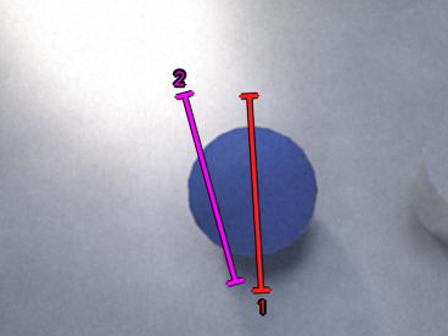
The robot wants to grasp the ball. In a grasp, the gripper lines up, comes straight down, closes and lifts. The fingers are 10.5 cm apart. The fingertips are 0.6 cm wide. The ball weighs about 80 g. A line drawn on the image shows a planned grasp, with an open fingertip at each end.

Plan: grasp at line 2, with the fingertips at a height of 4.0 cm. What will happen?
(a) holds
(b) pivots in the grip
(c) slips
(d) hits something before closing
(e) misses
c
